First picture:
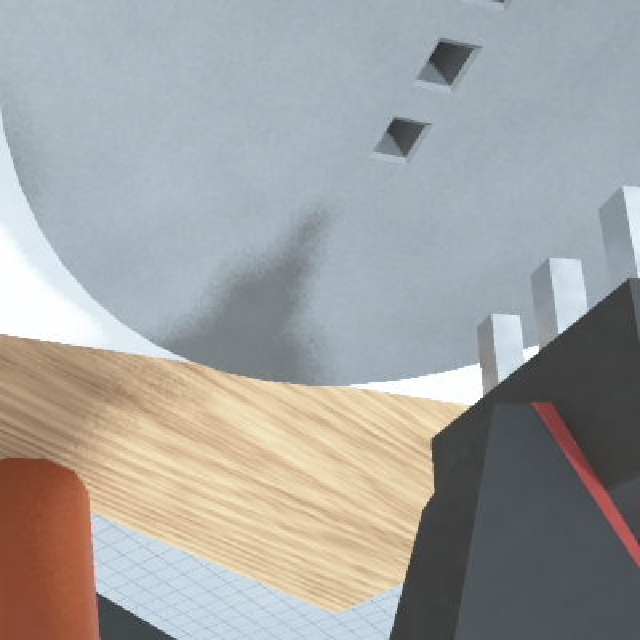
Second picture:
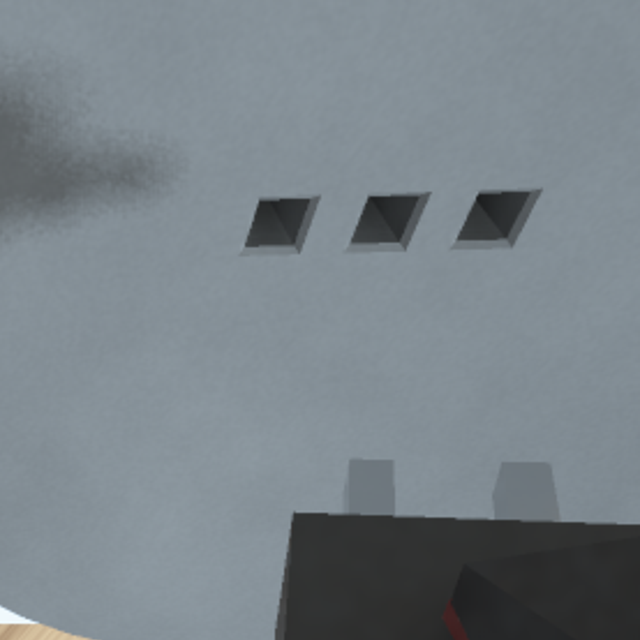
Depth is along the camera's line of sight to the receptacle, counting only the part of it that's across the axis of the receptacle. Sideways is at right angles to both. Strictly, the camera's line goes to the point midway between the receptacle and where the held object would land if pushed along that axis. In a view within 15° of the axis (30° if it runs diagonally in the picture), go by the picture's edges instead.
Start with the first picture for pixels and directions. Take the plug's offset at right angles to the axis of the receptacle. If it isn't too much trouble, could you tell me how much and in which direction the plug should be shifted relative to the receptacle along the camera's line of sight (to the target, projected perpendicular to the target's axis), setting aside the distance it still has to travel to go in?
1.4 mm toward the camera

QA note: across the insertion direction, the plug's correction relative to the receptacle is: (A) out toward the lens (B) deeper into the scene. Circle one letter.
A

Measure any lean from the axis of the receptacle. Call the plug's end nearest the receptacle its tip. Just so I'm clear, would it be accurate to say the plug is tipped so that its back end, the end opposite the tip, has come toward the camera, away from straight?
No

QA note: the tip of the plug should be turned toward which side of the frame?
Left

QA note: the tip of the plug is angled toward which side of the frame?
Right

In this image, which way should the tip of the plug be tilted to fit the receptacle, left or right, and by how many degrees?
Left, 18 degrees

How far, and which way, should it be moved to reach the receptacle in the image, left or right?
2.6 mm right

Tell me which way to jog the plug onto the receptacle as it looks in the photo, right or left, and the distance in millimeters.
Right, 2.6 millimeters

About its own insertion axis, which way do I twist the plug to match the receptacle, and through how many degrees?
Clockwise, through 11 degrees.

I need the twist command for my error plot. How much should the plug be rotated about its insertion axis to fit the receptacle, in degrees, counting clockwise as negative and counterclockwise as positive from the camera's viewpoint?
-11°

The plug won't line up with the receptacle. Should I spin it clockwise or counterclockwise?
Spin it 11° clockwise.
